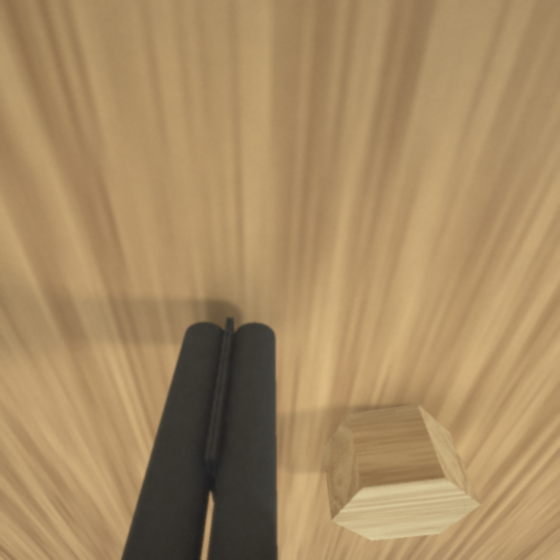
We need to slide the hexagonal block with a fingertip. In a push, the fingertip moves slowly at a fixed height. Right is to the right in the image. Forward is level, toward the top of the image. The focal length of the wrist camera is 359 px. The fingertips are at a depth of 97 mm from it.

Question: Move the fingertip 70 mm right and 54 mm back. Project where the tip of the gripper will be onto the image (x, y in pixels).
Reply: (438, 445)

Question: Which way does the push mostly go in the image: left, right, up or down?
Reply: right

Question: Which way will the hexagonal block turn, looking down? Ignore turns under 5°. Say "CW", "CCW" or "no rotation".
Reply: CW
